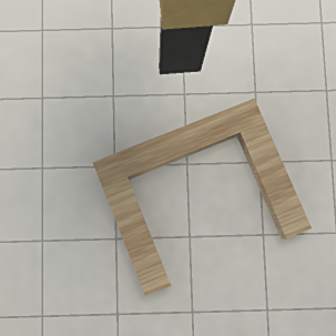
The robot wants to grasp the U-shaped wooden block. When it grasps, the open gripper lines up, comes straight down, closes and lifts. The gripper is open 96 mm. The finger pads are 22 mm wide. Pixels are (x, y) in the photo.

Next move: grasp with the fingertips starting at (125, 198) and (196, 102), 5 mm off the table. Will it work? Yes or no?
No
